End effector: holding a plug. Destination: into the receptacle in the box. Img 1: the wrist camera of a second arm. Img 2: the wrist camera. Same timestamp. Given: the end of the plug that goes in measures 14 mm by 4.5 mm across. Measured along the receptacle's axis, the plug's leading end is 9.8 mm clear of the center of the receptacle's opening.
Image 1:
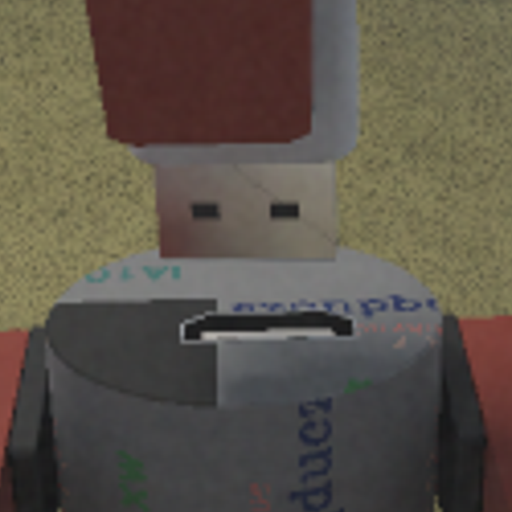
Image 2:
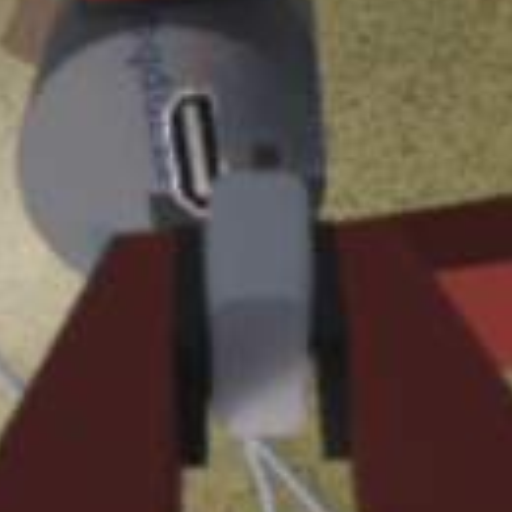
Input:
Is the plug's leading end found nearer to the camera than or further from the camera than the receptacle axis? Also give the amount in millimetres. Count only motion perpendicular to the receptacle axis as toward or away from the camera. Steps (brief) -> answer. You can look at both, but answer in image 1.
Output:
Image 1: tip at (250, 250), receptacle at (267, 325)
Image 2: tip at (255, 201), receptacle at (195, 154)
Let g be the gap along the axis, d the offset away from image 1's camera, and s the offset to the right in image 1
s ≈ -1.3 mm
In image 1 it looks 6.1 mm out along the axis: 0.9 g + 0.43 d = 6.1
In image 2 it looks 6.7 mm across the axis (right is positive): -0.98 d - 0.19 s = 6.7
Solving: g = 9.9 mm, d = -6.6 mm
So: 6.6 mm nearer

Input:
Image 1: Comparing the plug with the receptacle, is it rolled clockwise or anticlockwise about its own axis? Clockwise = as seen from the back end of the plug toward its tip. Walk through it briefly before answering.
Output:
Across its tip, its midline runs from (164, 250) to (337, 250)
Matched to the receptacle, that would run from (163, 254) to (337, 245)
So it's rolled about 7° clockwise
So: Clockwise
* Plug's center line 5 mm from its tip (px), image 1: (247, 192)
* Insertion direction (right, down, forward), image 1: [0.03, 0.89, 0.44]
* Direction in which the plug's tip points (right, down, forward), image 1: [0.06, 0.89, 0.45]
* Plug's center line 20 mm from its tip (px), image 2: (258, 304)
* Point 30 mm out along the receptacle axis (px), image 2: (184, 295)
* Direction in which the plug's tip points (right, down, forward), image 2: [-0.02, -0.55, 0.83]
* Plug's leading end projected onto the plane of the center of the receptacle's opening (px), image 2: (256, 159)
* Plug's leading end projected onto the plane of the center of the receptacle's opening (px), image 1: (253, 359)
